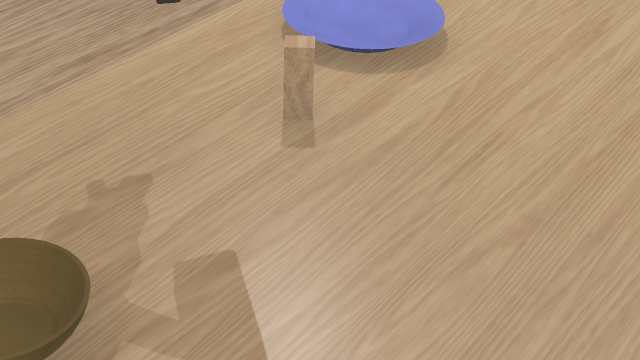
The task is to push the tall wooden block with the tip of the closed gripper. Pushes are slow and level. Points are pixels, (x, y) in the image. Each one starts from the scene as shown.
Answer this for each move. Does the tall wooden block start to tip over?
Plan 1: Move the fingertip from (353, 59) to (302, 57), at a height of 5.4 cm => Yes.
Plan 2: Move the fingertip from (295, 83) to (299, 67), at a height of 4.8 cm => Yes.
